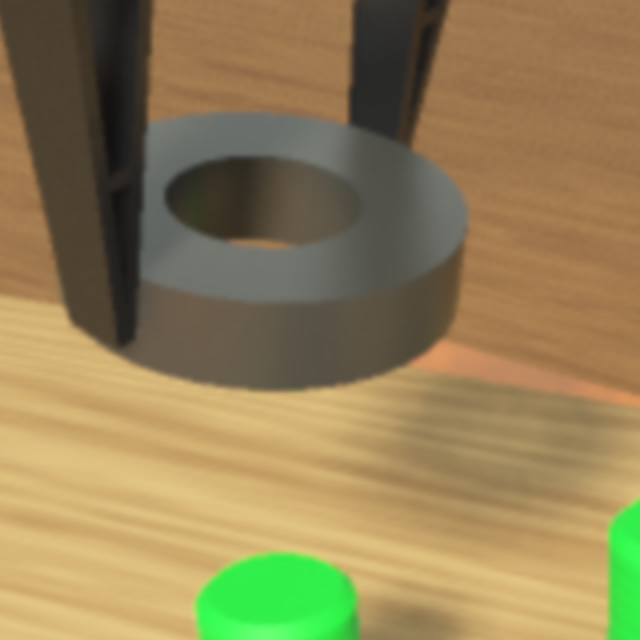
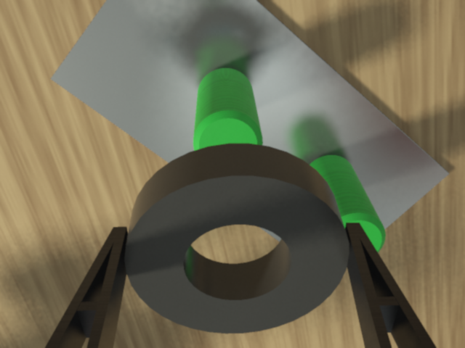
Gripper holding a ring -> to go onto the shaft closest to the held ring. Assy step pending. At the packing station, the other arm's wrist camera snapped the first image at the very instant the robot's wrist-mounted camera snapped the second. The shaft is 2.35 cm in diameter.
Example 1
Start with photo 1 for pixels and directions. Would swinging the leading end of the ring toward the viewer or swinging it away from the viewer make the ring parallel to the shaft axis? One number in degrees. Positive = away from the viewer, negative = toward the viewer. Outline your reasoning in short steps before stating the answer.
If it were straight, the ring would be seen about 66° from end-on
It's seen about 61° from end-on
Its tail end leans 66 - 61 = 5° toward the viewer, so its leading end points away from the viewer
Final answer: -5

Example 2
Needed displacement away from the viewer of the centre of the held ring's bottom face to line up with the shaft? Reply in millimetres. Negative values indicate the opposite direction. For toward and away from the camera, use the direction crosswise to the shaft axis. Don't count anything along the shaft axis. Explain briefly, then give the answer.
Photo 1: leading end at (259,286), shaft at (274,587)
Photo 2: leading end at (235,228), shaft at (228,145)
Let g be the gap along the axis, d the offset away from photo 1's camera, and s the offset to the right in photo 1
s ≈ 1.7 mm
In photo 1 it looks 39.5 mm out along the axis: 0.84 g + 0.54 d = 39.5
In photo 2 it looks 21.2 mm out along the axis: 0.42 g - 0.58 d + 0.7 s = 21.2
Solving: g = 47.2 mm, d = -0.3 mm
Final answer: 0.3

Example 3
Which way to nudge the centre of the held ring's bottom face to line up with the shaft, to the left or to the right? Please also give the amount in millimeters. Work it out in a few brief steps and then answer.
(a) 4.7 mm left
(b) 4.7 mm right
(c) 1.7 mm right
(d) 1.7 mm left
Leading end at (259,286), shaft at (274,587)
Gap along the axis ≈ 47.2 mm
Pushed straight on, it lands at (286,589)
Its miss has a component of 11.8 px to the right
Scale that way ≈ 6.98 px/mm
Offset = 11.8 / 6.98 = 1.7 mm
Final answer: d

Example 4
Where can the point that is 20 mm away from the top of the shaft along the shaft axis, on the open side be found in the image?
(263,466)

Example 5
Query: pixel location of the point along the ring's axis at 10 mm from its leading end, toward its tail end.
(262,217)

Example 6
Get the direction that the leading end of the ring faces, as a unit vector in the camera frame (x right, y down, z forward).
[-0.07, 0.80, 0.60]

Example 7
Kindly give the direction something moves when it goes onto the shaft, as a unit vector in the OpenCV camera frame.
[0.06, 0.85, 0.53]

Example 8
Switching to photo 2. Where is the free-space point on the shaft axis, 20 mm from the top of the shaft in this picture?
(229,173)

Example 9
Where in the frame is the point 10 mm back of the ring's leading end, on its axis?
(237,257)

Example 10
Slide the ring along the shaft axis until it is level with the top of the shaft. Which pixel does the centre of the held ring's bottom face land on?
(230,150)

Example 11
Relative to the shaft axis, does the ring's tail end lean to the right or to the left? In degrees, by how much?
0°
